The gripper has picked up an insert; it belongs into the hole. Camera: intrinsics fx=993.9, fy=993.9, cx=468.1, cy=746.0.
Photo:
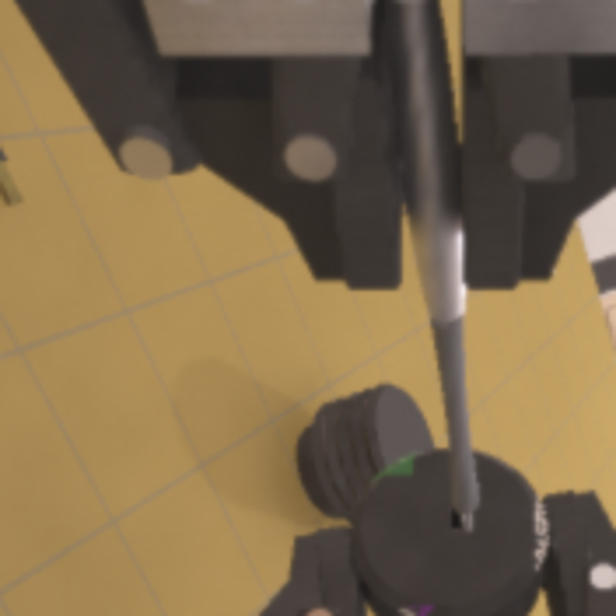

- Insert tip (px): [468, 523]
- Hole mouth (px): [456, 518]
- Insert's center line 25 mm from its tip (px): [458, 428]
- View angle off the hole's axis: 31°
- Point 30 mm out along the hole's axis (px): [448, 409]
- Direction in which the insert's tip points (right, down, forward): [0.06, 0.34, 0.94]
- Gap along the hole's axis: 2.2 mm
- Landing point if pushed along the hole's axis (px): [468, 529]
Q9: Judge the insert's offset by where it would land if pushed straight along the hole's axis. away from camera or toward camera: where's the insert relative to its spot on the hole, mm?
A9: toward camera, 2.4 mm
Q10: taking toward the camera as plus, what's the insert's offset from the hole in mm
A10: +2.4 mm
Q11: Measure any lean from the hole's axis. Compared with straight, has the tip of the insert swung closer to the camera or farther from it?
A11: closer
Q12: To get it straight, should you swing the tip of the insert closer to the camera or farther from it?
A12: farther
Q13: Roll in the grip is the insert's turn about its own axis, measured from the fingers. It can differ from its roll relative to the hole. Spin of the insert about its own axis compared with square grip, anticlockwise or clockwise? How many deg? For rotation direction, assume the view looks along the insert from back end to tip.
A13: Hard to tell from this view: somewhere between 15° clockwise and 29° anticlockwise. A closer look or another angle would help.
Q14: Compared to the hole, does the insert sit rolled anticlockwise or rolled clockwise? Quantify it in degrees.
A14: Unclear from this view: probably between 28° clockwise and 17° anticlockwise. I'd look again from closer, or from another side.
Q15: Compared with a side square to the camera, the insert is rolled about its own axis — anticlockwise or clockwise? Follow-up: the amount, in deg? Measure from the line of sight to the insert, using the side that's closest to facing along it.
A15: Hard to tell from this view: probably between 30° clockwise and 15° anticlockwise. I'd look again from closer, or from another side.
